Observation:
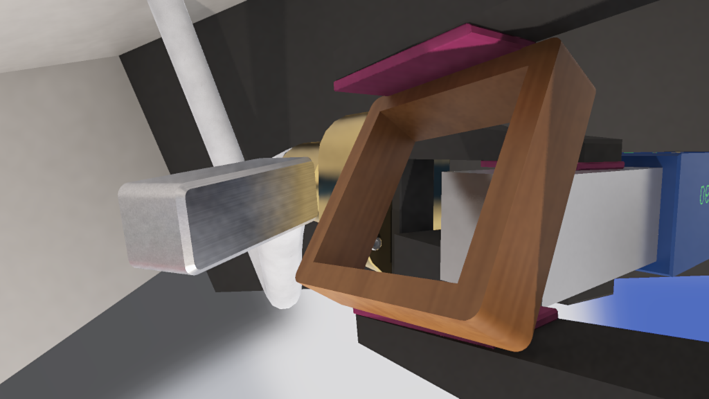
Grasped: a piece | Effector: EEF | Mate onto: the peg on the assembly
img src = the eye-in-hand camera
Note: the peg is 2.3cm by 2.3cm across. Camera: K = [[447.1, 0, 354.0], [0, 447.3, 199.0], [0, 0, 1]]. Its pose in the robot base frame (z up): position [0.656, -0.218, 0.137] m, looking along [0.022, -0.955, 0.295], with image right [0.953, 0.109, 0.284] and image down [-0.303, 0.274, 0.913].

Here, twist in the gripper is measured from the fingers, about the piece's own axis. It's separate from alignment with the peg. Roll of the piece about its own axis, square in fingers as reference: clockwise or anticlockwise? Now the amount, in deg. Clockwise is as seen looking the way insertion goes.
1° clockwise
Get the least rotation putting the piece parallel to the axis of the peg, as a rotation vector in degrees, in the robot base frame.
[20, 27, -5]
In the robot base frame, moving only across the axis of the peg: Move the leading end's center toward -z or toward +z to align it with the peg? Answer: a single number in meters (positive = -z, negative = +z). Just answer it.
-0.0060
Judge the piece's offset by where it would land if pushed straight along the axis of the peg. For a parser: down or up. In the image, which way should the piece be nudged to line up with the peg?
down
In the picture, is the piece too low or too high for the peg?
It's too high in the picture.
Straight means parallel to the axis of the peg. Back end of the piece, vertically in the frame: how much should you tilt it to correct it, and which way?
33°, down
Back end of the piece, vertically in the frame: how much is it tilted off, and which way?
33°, up
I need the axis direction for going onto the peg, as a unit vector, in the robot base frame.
[0.78, -0.52, 0.34]
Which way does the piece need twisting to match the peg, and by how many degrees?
Clockwise, 6°
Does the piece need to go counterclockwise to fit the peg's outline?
No
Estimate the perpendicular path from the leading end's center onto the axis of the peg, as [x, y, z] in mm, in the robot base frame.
[-3.5, -1.3, 6.0]
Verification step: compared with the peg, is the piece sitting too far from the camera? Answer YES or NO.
NO
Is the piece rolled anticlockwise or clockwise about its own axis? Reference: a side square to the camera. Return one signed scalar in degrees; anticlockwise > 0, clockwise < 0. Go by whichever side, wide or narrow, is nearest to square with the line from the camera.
29
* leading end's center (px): [450, 208]
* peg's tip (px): [487, 234]
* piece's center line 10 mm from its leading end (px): [411, 176]
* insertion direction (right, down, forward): [0.79, -0.07, 0.61]
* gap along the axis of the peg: 0.0144 m
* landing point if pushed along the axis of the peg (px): [501, 201]
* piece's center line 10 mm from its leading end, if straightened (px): [407, 213]
